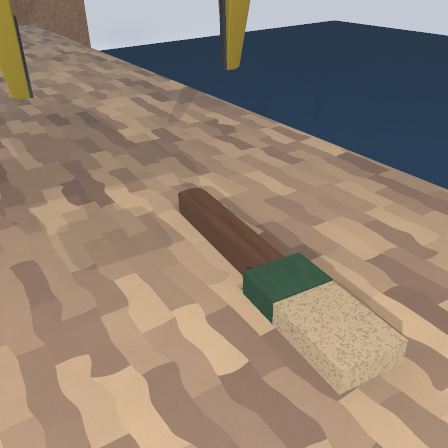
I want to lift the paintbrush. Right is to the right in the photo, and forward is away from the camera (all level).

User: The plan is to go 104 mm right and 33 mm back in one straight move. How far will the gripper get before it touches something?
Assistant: All the way
